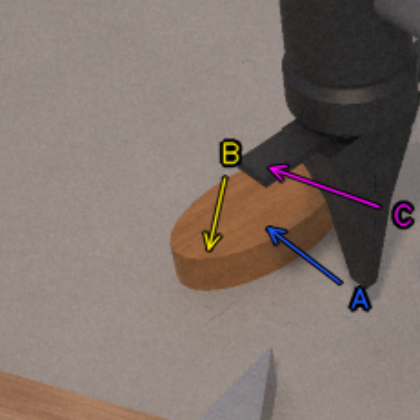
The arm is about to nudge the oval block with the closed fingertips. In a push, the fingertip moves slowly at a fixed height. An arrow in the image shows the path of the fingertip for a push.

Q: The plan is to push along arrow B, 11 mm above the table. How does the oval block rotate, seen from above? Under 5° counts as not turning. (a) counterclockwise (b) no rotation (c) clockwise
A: a
